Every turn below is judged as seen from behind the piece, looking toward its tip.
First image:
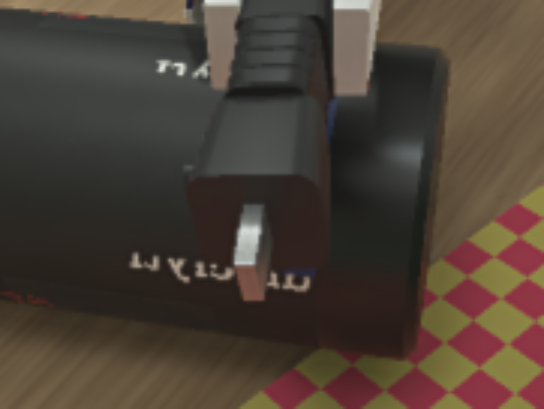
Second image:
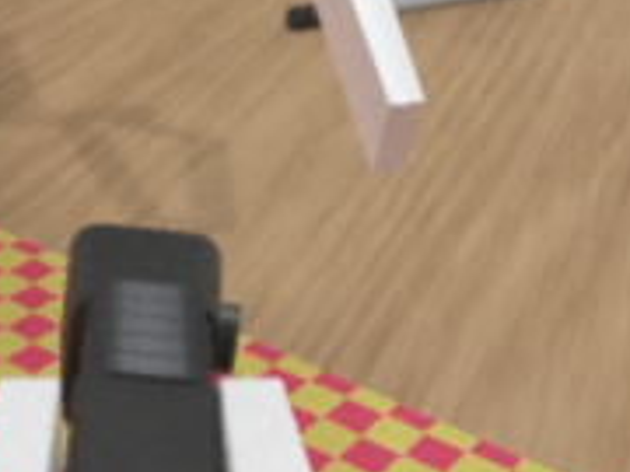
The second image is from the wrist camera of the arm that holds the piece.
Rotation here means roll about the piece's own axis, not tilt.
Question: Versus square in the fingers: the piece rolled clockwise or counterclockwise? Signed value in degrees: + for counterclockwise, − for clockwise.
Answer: -6.5
